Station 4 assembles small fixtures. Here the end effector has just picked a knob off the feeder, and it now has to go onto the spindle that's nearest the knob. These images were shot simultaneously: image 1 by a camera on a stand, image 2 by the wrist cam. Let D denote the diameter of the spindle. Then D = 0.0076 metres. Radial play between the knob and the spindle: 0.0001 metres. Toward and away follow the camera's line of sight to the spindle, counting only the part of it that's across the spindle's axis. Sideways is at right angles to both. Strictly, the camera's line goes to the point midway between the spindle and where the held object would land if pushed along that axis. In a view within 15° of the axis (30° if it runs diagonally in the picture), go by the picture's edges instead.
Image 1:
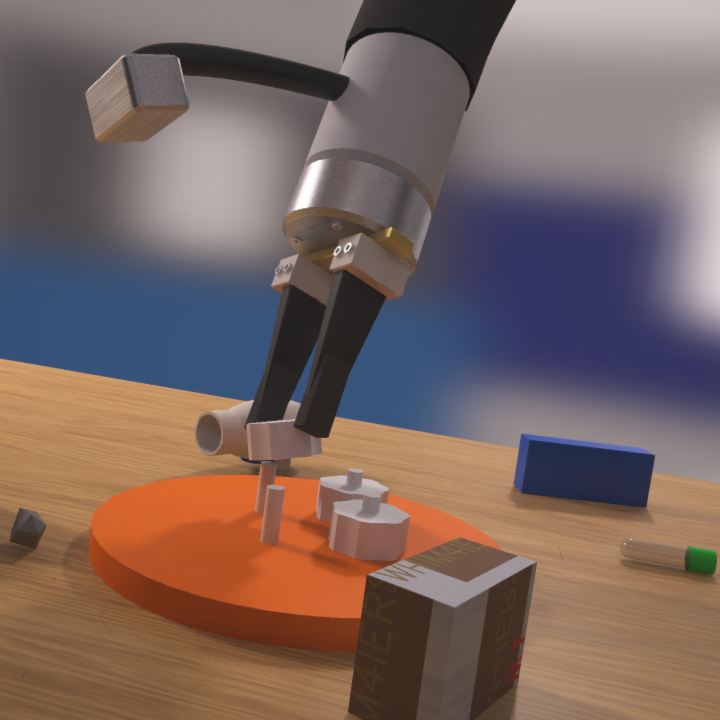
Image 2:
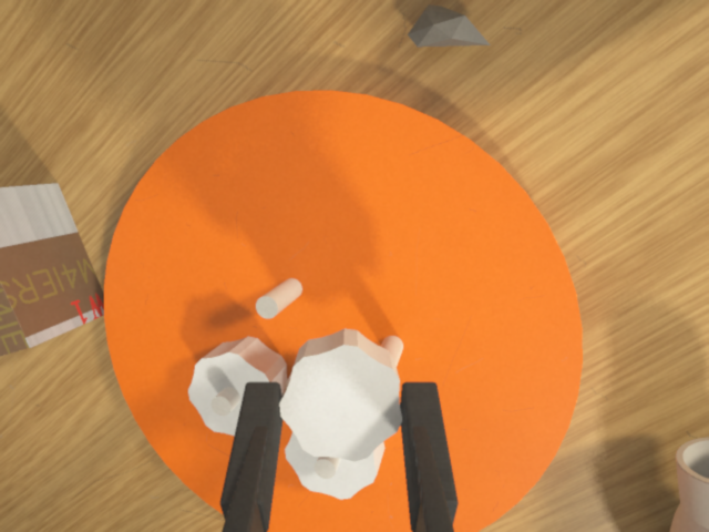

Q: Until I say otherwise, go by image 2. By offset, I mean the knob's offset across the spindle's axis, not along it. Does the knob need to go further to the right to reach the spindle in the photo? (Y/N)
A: Y

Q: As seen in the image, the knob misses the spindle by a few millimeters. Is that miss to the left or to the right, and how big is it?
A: To the left, 9 mm

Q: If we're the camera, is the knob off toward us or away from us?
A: away from us

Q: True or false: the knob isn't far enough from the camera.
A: False

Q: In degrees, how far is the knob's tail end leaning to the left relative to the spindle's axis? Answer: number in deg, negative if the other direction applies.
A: -10.7

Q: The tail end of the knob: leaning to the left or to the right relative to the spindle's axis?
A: Right

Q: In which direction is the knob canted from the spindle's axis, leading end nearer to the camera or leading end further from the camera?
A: Further

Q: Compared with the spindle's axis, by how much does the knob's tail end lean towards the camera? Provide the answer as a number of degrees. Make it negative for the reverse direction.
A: 9.9
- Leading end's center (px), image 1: (285, 456)
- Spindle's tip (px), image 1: (268, 463)
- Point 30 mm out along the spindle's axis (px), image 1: (276, 401)
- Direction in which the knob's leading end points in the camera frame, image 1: [0.08, 1.00, -0.04]
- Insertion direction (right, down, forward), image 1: [-0.13, 0.99, 0.10]
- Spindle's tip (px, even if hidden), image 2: (380, 373)
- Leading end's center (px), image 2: (343, 382)
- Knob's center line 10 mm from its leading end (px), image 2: (342, 395)
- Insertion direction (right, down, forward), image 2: [0.24, -0.24, 0.94]
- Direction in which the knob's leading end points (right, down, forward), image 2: [0.00, -0.17, 0.99]
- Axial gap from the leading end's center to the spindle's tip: 6 mm
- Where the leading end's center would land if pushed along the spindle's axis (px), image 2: (347, 374)
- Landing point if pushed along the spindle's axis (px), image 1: (283, 468)
